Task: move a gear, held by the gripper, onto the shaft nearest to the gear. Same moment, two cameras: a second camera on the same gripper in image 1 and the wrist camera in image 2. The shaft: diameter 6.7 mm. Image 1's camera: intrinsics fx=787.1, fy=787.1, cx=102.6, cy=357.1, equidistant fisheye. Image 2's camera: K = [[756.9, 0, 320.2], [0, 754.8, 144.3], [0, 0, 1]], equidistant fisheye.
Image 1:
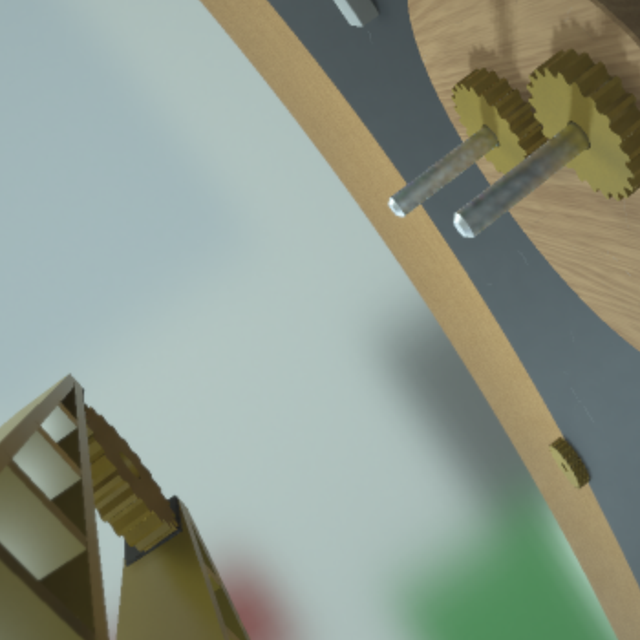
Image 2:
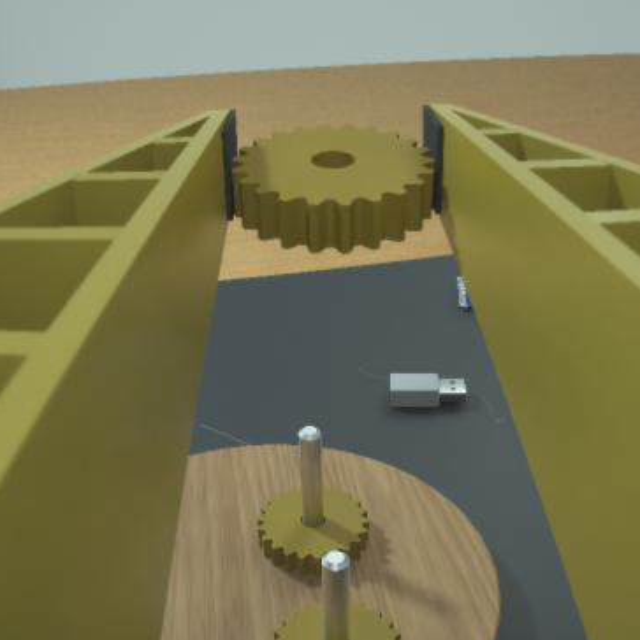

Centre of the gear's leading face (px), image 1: (130, 465)
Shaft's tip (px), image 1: (459, 228)
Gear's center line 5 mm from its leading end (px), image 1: (113, 478)
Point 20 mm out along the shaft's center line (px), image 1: (388, 282)
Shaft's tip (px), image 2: (335, 557)
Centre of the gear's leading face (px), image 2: (333, 204)
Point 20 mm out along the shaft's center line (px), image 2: (334, 498)
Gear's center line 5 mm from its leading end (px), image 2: (333, 178)
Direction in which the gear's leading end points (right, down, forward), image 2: [0.01, 0.93, 0.38]
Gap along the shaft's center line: 90.2 mm
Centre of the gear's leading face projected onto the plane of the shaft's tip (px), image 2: (338, 557)
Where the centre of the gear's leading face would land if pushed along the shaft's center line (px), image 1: (458, 226)

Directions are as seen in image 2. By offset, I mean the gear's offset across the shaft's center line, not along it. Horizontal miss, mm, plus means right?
0.6 mm

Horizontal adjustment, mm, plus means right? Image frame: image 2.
-0.6 mm

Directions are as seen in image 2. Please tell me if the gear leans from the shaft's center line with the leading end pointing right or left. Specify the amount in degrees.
Left, 0.3 deg

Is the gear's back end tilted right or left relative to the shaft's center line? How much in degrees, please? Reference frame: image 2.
Right, 0.3 deg

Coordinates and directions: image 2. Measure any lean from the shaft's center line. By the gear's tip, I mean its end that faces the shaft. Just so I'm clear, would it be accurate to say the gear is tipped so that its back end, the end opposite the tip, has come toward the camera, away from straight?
Yes

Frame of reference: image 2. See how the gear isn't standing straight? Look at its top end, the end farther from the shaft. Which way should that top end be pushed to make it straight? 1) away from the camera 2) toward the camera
1
